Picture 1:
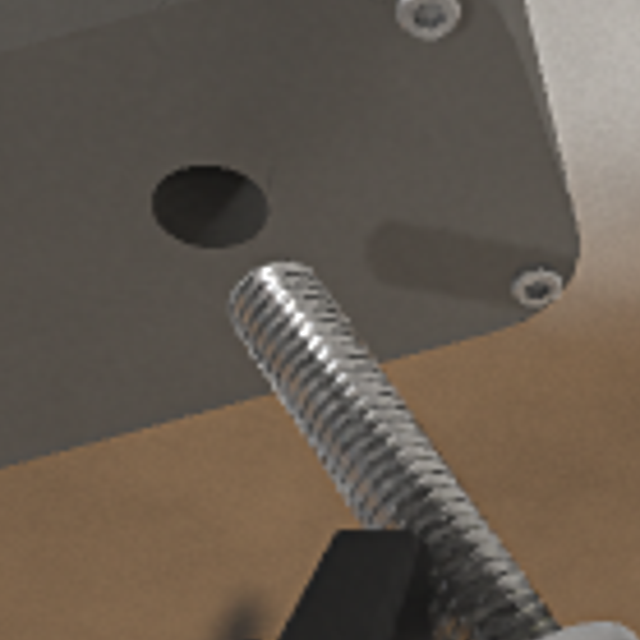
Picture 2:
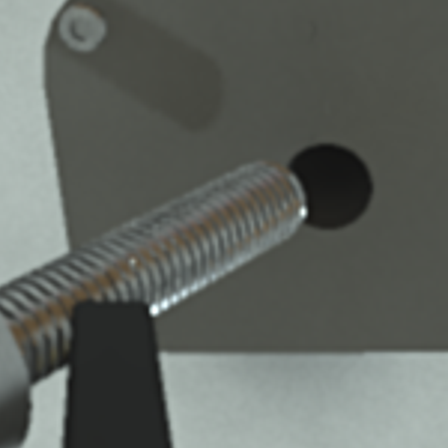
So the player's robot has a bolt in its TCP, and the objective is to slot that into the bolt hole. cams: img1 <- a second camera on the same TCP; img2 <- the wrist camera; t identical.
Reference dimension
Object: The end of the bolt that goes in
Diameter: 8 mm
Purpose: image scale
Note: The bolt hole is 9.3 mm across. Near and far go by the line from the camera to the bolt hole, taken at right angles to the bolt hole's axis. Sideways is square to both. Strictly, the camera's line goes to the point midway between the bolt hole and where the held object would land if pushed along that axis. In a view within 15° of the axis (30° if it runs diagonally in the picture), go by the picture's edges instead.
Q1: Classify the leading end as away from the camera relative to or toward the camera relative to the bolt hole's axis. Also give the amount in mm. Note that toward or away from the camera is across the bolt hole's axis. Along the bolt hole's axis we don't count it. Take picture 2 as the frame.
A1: 0.0 mm
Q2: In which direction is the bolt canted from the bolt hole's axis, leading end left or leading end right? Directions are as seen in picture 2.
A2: Right
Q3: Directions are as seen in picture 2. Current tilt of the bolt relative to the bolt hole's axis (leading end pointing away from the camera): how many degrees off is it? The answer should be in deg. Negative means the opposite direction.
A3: -8
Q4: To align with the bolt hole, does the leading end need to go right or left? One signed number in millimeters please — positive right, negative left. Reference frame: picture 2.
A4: +4.5
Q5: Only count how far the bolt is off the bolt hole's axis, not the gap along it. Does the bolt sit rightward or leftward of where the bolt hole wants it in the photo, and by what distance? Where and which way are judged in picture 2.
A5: Leftward, 4.5 mm
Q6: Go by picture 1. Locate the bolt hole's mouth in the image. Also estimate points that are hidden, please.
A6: (210, 208)
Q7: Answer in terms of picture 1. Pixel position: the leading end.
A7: (273, 297)
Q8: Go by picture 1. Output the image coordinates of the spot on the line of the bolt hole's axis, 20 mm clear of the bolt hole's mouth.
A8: (217, 387)
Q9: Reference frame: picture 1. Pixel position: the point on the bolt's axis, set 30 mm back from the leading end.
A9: (441, 549)
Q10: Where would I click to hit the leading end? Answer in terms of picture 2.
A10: (270, 199)
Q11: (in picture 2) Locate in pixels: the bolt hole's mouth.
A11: (326, 187)
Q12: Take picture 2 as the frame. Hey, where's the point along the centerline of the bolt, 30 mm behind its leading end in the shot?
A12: (78, 302)
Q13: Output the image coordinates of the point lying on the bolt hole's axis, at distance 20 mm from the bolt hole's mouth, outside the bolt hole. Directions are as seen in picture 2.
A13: (299, 255)
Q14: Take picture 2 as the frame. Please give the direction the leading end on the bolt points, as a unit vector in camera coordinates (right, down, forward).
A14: [0.59, -0.33, 0.74]
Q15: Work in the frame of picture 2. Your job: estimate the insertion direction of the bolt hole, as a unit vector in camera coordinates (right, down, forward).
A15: [0.26, -0.38, 0.89]
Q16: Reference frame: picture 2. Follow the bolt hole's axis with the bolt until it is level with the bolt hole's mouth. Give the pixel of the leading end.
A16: (286, 169)
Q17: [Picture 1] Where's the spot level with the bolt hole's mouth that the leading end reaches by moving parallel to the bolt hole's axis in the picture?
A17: (267, 213)
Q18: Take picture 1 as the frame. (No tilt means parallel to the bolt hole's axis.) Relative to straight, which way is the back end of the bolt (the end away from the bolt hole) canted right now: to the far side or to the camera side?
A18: Camera side
